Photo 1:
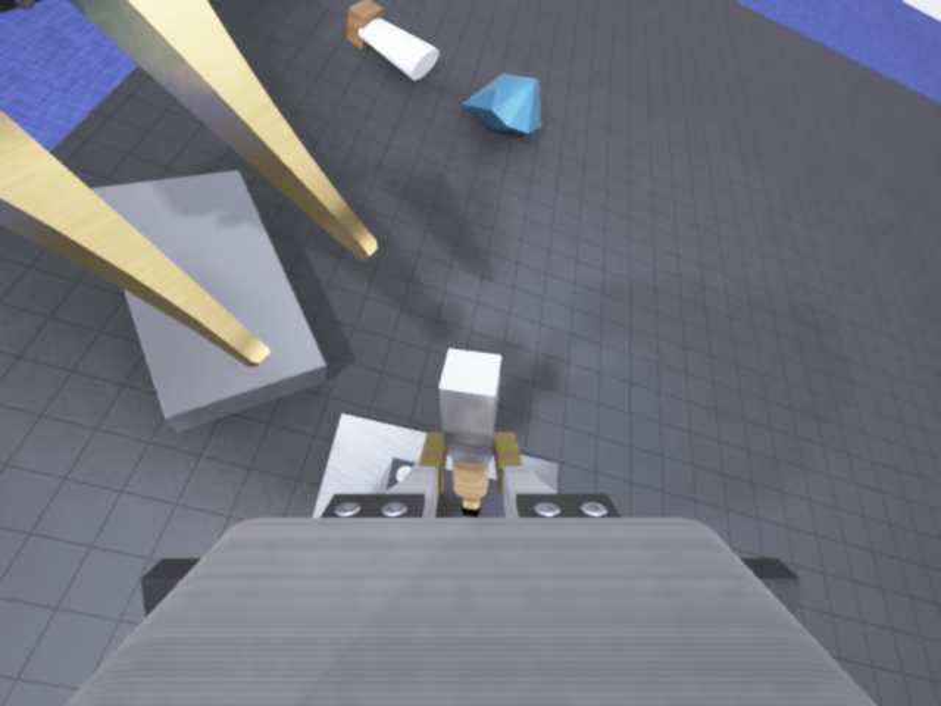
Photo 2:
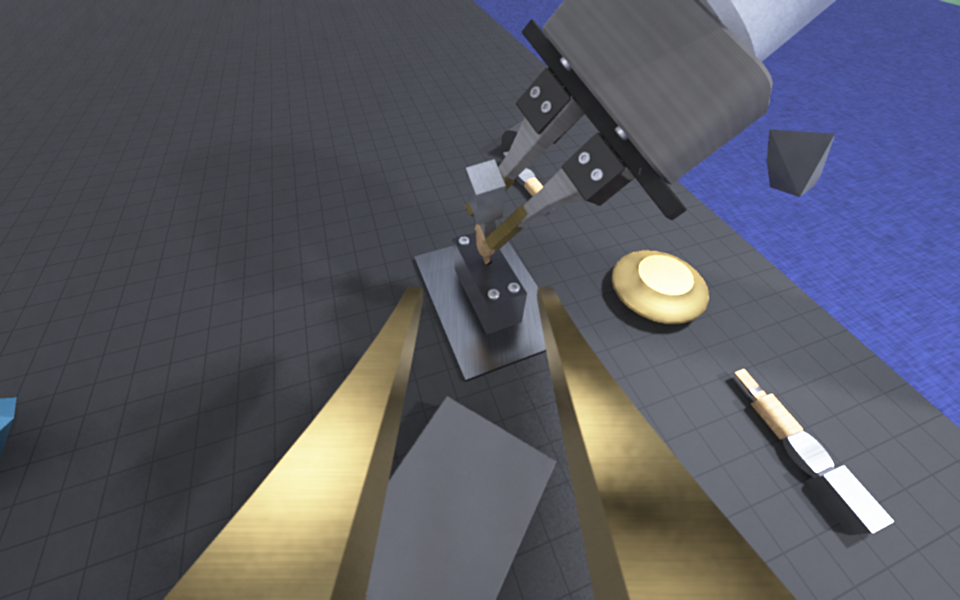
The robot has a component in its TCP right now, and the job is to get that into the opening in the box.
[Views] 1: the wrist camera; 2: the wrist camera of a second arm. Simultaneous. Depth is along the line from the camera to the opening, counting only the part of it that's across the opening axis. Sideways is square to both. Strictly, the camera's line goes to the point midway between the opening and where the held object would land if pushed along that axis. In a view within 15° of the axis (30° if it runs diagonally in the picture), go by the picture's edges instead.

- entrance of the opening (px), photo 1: (470, 510)
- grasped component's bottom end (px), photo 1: (470, 504)
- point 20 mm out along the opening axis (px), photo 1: (489, 499)
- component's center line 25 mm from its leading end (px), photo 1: (470, 472)
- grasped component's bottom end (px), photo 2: (485, 259)
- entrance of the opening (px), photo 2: (487, 259)
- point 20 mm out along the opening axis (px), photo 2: (488, 234)
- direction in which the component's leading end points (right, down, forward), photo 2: [0.02, 0.29, 0.96]
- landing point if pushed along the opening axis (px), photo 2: (485, 261)
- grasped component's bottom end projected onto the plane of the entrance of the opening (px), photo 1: (468, 505)

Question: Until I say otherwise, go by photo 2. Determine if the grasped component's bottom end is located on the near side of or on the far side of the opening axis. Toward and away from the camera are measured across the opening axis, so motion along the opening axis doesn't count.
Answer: near side

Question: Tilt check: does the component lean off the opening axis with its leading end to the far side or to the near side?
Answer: far side

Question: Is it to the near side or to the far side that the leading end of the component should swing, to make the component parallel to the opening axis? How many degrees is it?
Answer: 20.3 degrees to the near side

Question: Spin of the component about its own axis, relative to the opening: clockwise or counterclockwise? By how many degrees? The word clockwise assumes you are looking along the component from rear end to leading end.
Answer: 3.8 degrees clockwise
